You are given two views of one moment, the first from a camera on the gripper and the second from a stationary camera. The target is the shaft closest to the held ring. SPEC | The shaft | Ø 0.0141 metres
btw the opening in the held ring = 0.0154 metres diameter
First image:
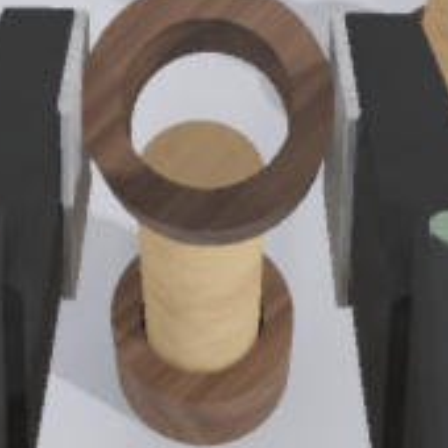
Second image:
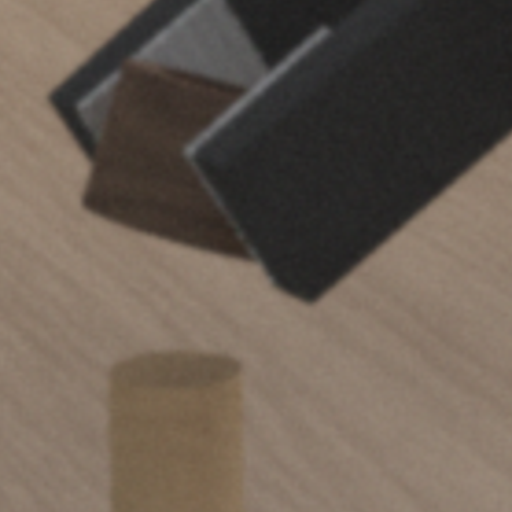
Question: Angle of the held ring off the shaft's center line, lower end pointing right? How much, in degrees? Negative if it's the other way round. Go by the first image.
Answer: 1
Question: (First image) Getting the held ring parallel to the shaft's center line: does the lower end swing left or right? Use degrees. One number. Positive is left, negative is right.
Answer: 1
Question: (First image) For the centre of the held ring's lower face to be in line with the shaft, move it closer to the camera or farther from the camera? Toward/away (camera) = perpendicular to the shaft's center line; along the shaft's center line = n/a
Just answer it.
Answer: farther
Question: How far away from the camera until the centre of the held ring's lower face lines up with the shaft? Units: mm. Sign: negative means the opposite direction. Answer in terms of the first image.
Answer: 1.9
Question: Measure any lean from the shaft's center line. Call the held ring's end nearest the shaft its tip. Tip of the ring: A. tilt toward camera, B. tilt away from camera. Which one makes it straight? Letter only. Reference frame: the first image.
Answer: A
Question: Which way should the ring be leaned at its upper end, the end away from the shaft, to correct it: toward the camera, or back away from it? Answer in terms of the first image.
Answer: Back away from it
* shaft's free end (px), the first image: [200, 178]
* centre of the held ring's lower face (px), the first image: [209, 129]
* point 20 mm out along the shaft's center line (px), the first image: [199, 82]
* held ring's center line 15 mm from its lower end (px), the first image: [206, 103]
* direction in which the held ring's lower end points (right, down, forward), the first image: [0.08, 0.28, 0.96]
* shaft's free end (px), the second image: [175, 369]
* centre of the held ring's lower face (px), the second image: [184, 234]
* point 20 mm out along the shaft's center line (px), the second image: [171, 184]
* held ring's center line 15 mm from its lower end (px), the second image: [224, 97]
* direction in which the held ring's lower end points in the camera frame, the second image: [-0.28, 0.96, -0.05]
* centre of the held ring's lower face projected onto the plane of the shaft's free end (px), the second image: [186, 364]
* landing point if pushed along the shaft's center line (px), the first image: [209, 194]
